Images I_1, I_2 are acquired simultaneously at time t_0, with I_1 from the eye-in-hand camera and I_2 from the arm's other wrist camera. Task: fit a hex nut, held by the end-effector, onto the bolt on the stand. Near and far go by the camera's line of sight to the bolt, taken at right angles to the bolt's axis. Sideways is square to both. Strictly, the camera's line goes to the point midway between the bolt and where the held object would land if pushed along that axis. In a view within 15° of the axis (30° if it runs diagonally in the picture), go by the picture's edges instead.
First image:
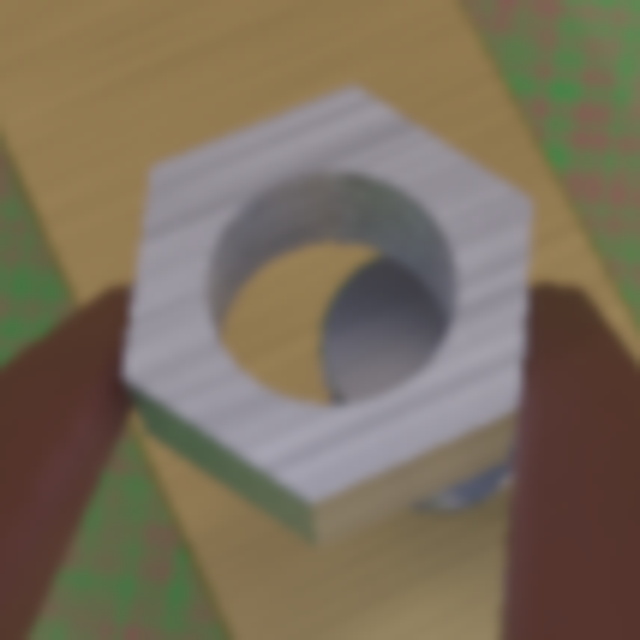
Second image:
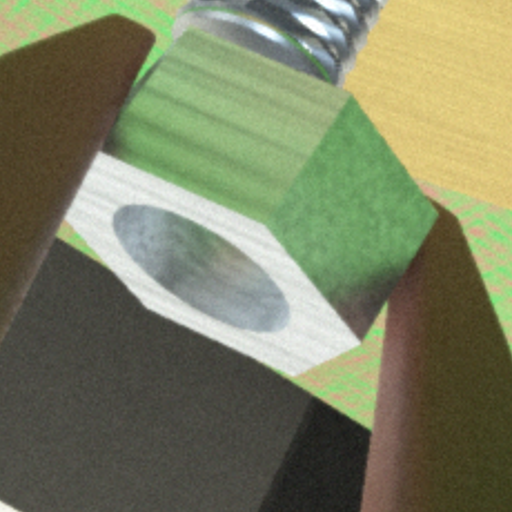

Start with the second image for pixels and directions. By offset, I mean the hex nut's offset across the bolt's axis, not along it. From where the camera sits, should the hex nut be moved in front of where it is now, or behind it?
behind
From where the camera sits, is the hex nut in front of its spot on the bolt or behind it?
in front
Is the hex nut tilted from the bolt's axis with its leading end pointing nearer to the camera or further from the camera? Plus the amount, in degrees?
0°
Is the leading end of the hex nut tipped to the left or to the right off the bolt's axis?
Right
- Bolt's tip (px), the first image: (419, 337)
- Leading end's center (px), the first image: (337, 350)
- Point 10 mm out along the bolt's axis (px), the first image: (408, 292)
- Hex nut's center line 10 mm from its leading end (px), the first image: (334, 304)
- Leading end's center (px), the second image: (285, 145)
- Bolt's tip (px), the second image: (249, 71)
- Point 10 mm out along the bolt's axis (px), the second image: (198, 163)
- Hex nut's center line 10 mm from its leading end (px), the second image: (224, 236)
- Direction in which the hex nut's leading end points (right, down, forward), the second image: [0.44, -0.75, 0.50]
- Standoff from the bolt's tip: 0.006 m
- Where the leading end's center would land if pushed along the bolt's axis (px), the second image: (313, 91)
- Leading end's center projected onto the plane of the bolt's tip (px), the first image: (345, 374)
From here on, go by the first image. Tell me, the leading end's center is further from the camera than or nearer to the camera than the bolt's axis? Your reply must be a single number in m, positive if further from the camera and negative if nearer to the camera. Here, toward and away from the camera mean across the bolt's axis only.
-0.001
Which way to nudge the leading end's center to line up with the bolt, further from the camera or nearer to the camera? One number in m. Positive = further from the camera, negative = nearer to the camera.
+0.001
